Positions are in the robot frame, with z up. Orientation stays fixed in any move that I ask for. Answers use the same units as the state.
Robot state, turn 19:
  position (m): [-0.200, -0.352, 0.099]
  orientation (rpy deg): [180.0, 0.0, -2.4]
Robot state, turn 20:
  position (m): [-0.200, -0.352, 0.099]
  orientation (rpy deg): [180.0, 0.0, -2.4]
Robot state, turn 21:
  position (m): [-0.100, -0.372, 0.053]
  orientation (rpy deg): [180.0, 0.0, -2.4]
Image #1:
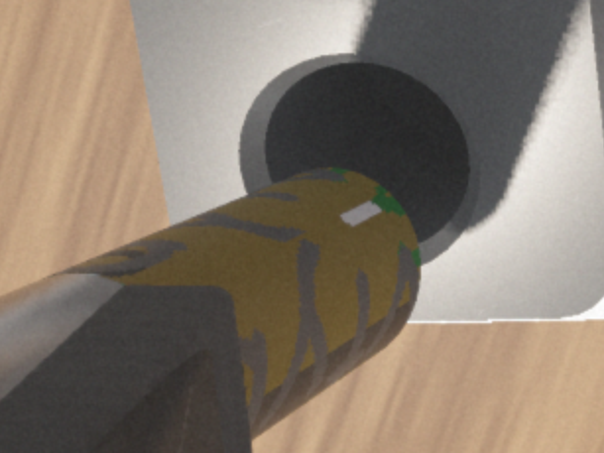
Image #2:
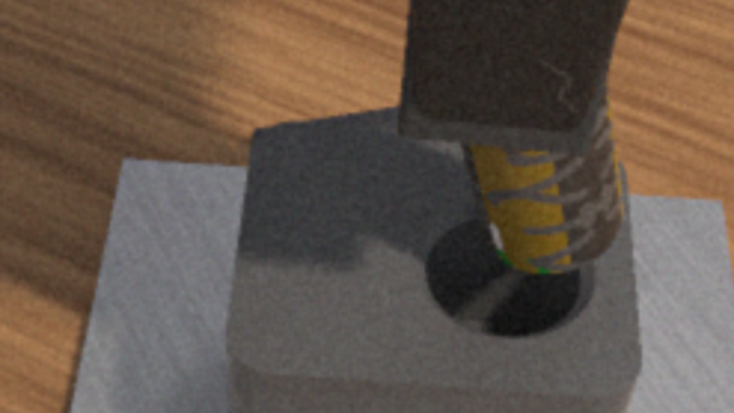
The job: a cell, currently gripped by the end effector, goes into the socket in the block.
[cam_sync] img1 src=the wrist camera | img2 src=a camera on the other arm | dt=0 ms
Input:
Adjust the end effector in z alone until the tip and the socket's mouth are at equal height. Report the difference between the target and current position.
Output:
[0.000, 0.000, -0.009]
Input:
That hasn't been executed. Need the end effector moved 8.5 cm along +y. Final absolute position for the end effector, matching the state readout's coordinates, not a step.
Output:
[-0.100, -0.287, 0.053]
